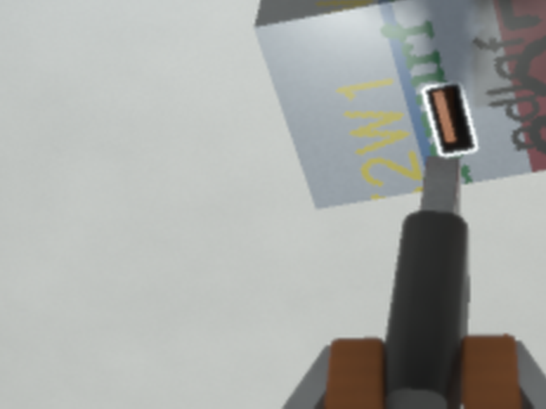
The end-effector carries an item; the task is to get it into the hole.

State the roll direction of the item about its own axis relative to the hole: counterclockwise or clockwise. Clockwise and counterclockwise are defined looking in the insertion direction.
clockwise
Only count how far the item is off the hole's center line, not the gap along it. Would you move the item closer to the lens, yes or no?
No
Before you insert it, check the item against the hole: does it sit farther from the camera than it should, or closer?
Closer
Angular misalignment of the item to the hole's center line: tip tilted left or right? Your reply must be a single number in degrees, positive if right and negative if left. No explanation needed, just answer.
5
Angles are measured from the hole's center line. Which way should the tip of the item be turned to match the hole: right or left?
Left
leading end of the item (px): (444, 189)
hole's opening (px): (450, 119)
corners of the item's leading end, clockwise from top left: (426, 154), (460, 155), (461, 222), (429, 221)
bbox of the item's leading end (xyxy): [426, 154, 461, 222]
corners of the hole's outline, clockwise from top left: (424, 88), (458, 82), (475, 149), (442, 154)
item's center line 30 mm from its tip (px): (423, 384)
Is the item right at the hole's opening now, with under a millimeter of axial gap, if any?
no
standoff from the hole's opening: 16 mm
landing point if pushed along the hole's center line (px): (443, 114)
